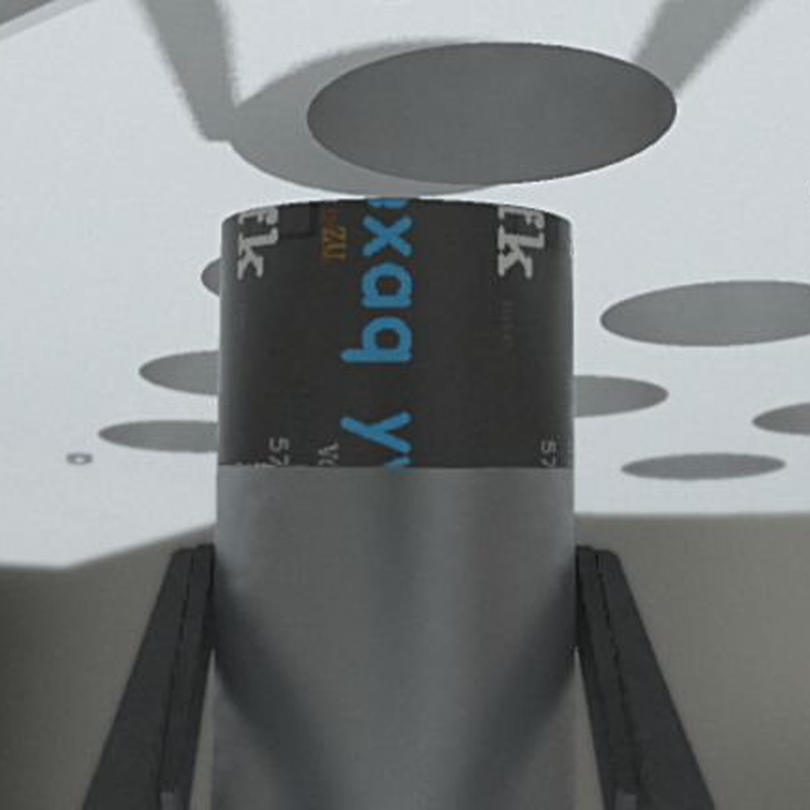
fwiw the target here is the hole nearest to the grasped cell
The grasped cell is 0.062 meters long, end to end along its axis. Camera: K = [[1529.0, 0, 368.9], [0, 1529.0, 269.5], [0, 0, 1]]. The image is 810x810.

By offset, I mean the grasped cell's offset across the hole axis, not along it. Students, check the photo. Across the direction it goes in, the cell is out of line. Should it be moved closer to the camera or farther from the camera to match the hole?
Closer
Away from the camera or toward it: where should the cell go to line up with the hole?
Toward it
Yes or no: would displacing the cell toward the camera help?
Yes
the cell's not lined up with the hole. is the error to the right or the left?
to the left
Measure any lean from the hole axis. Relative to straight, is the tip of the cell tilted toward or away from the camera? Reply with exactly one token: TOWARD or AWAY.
TOWARD
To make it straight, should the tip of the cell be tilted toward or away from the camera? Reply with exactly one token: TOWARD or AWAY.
AWAY
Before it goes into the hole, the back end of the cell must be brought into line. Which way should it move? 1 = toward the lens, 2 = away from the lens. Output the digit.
1
